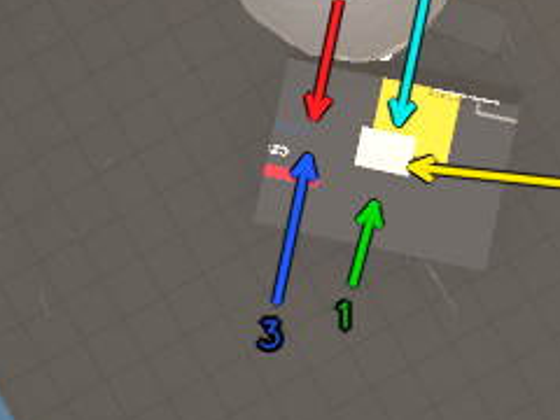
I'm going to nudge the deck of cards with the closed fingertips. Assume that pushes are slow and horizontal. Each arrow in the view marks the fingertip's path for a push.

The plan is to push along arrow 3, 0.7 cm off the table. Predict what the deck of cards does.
It slides, and turns clockwise by about 30° (seen from above).
